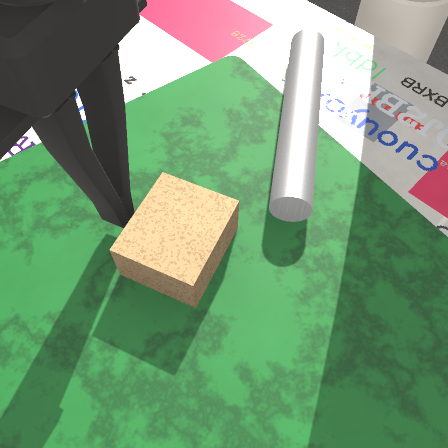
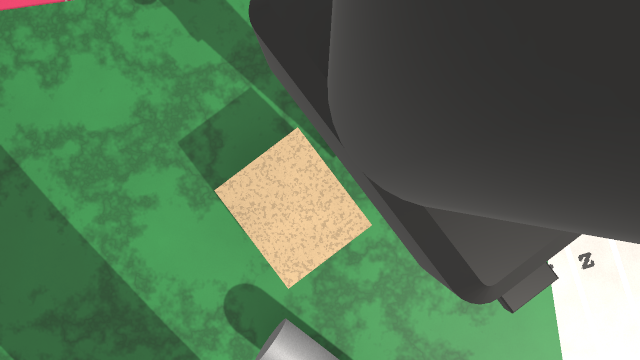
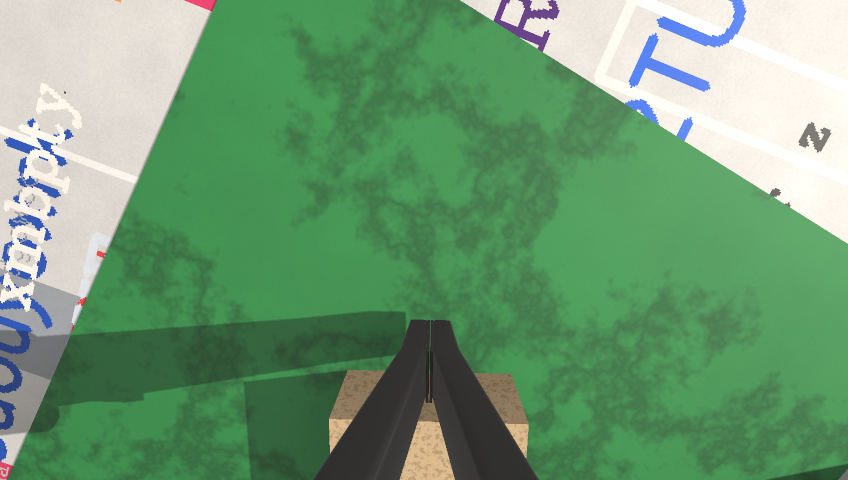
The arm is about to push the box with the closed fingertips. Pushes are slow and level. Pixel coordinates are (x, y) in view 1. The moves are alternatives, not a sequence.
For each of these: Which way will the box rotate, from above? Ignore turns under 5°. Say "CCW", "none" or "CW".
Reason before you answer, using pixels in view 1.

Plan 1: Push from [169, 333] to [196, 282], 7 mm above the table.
Center of mass: [178, 238]
Looking along the push, its line passes 22 mm right of the center of mass.
Pushing on the right turns it counterclockwise.
Answer: CCW

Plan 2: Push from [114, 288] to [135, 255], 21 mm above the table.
Center of mass: [178, 238]
Looking along the push, its line passes 17 mm left of the center of mass.
Pushing on the left turns it clockwise.
Answer: CW
